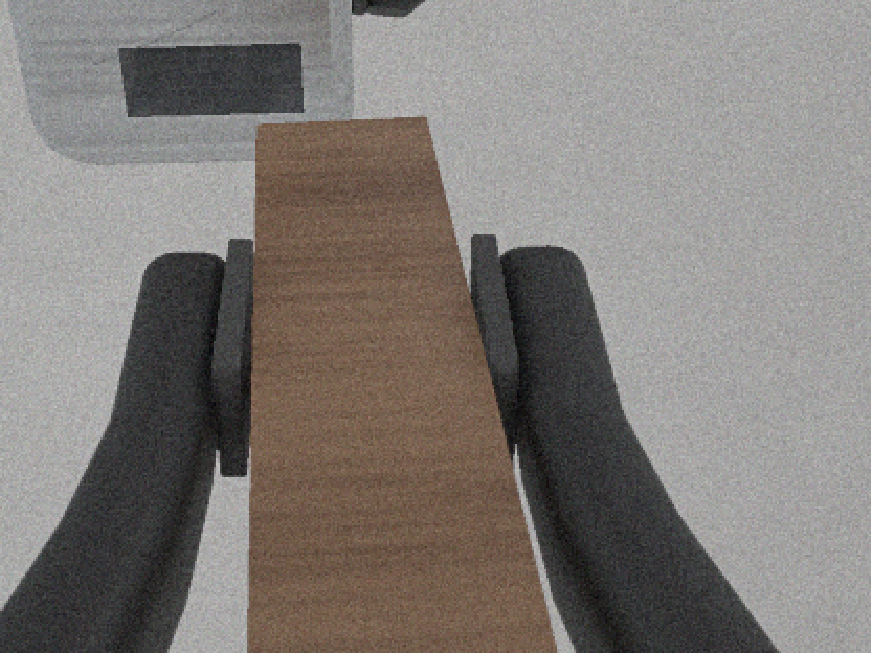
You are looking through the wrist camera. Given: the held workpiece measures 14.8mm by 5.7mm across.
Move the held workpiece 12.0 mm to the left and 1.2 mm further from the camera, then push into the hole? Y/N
No. Swing the held workpiece's back end 12° further from the camera, pivoting on its tip. Then make that move, and guide it straight in.

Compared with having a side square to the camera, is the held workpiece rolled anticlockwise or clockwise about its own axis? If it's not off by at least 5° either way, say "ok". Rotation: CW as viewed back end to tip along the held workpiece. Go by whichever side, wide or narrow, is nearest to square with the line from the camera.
ok

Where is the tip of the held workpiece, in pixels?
(342, 149)

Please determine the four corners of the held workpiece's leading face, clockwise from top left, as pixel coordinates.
(256, 124), (426, 116), (426, 174), (259, 182)

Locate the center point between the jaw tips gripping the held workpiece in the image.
(362, 286)

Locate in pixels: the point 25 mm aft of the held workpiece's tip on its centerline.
(358, 301)

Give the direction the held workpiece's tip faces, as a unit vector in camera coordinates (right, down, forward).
[-0.03, -0.44, 0.90]
